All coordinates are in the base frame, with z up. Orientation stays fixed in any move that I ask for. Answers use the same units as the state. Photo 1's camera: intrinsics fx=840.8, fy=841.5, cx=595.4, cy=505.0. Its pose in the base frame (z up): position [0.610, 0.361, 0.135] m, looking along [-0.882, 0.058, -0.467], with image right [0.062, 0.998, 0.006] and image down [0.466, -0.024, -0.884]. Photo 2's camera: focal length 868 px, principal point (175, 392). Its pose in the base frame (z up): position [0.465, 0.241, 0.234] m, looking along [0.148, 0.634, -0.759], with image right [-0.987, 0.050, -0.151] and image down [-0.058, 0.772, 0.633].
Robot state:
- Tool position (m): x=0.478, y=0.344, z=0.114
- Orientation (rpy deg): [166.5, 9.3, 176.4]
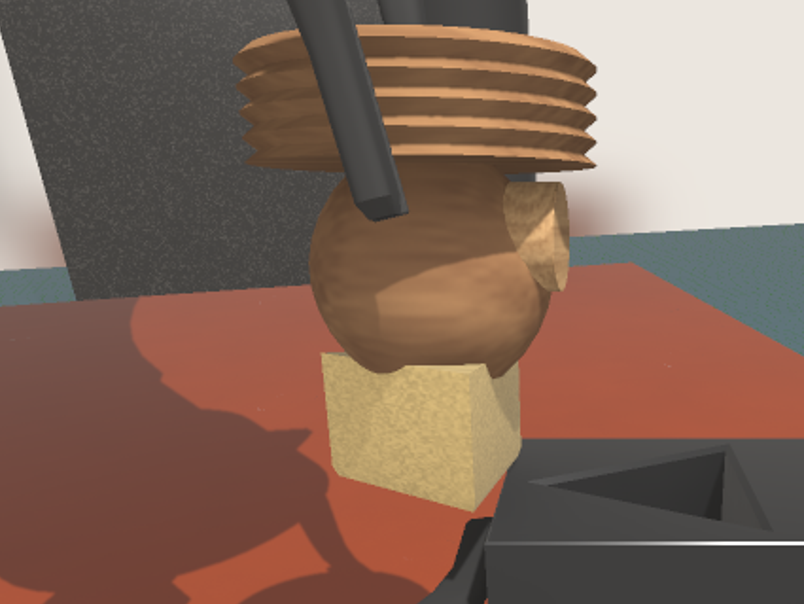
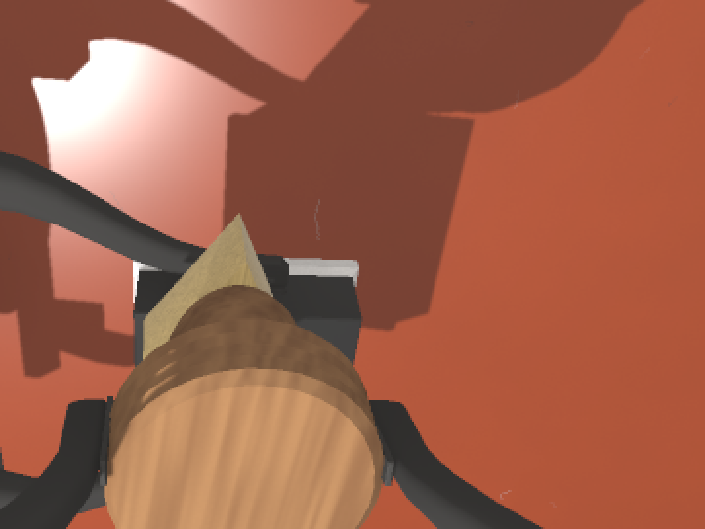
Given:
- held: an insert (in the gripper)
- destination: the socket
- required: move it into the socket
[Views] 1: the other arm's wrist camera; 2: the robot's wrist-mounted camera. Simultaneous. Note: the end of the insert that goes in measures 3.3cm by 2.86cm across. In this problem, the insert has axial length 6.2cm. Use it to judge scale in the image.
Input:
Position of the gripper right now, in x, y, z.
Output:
x=0.478, y=0.344, z=0.114

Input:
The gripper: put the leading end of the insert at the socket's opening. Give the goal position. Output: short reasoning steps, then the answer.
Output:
Now at x=0.478, y=0.344, z=0.114
Move by x=-0.003, y=0.039, z=-0.003
x: 0.478 - 0.003 = 0.475
y: 0.344 + 0.039 = 0.383
z: 0.114 - 0.003 = 0.111
Answer: x=0.475, y=0.383, z=0.111

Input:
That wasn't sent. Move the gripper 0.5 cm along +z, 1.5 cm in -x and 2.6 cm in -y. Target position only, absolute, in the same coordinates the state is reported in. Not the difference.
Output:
x=0.463, y=0.318, z=0.119
